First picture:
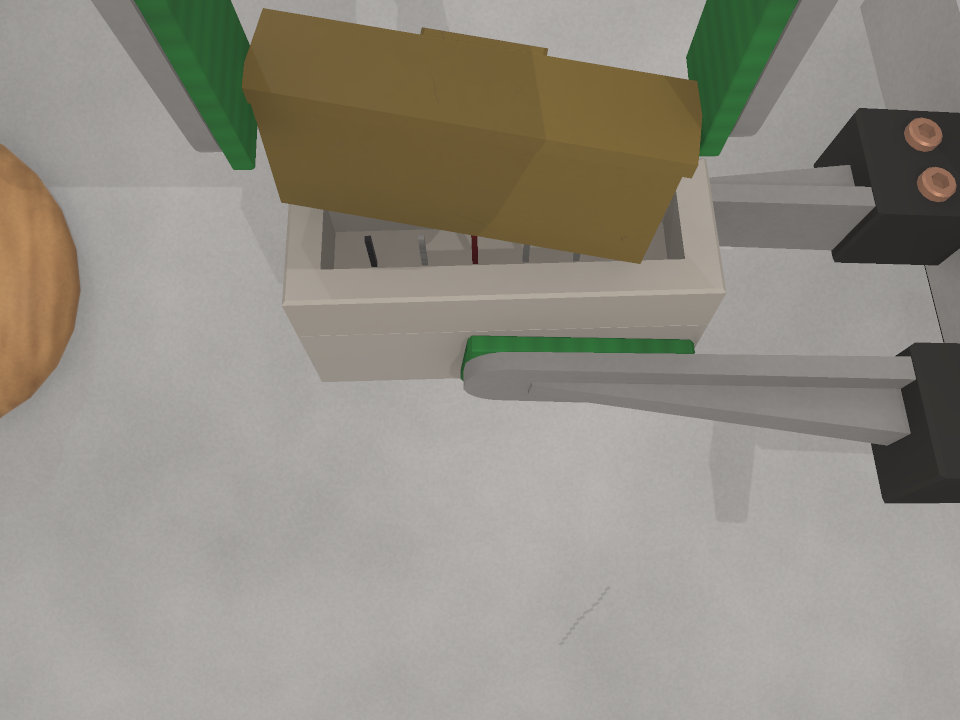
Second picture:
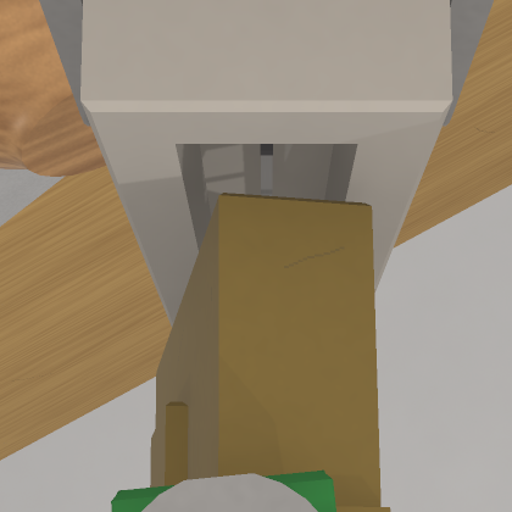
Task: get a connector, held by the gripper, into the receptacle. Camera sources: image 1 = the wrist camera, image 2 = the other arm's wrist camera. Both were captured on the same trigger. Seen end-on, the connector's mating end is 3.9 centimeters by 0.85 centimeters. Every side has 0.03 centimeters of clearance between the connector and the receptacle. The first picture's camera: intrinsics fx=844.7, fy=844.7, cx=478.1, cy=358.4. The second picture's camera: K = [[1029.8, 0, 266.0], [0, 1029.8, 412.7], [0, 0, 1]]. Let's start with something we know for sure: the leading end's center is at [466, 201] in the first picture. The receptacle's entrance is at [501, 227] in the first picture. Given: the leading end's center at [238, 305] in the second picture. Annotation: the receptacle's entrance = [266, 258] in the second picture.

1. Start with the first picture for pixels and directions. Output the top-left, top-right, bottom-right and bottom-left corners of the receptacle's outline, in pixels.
[324, 197], [675, 187], [685, 259], [320, 269]

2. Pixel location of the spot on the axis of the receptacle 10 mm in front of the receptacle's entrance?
[502, 175]

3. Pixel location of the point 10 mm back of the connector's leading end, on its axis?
[470, 146]

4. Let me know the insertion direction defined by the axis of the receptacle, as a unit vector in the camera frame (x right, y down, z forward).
[0.01, 0.37, 0.93]

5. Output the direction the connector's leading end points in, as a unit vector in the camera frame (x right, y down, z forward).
[-0.05, 0.37, 0.93]

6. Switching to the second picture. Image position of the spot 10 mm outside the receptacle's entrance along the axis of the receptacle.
[266, 401]

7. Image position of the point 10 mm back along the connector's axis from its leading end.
[238, 440]

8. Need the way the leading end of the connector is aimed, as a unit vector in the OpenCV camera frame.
[-0.01, -0.98, 0.21]

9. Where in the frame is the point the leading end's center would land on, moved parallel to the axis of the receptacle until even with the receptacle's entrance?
[238, 273]

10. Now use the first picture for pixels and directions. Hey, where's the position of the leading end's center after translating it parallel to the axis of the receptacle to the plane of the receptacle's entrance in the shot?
[467, 212]

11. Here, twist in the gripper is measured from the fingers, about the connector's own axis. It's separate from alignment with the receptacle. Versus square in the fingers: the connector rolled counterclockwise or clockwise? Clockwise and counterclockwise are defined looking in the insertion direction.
Clockwise

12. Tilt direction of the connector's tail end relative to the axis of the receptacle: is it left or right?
Right

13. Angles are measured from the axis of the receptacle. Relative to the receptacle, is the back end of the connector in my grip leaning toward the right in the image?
Yes

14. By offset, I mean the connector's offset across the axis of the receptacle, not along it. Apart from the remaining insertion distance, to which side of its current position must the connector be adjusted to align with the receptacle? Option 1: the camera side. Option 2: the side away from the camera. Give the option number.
1

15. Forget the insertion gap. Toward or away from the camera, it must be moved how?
Toward the camera

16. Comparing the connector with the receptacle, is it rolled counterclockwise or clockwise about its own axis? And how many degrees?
11 degrees clockwise

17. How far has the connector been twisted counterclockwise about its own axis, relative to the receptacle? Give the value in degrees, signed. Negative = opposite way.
-11

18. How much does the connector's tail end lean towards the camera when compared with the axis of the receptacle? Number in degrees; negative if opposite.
0
